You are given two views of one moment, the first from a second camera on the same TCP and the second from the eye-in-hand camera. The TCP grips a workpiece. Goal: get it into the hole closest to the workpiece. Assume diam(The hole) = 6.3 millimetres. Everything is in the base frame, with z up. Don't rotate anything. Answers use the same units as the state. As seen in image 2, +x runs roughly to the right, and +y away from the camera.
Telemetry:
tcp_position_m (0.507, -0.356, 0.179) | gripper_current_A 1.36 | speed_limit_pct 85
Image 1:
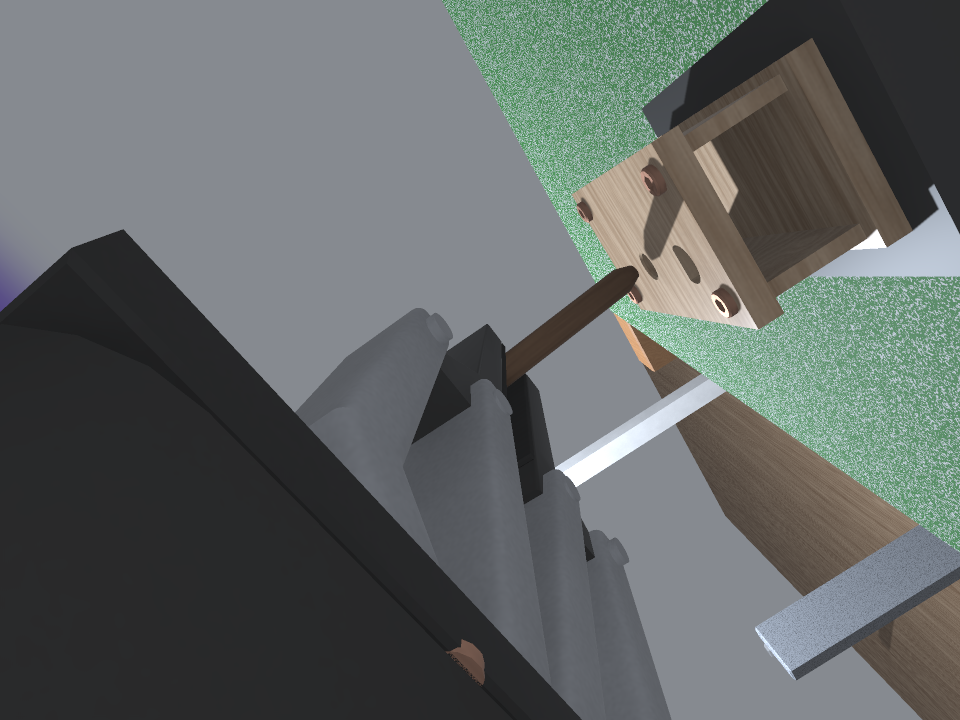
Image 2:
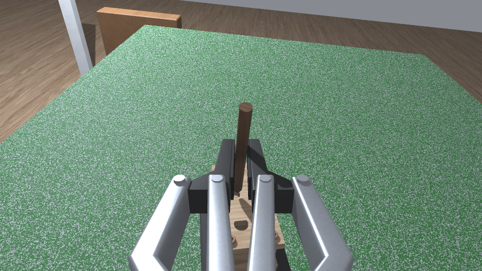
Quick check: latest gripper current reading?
1.36 A
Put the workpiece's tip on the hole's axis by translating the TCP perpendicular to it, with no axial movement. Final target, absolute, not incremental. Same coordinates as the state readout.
(0.506, -0.356, 0.179)
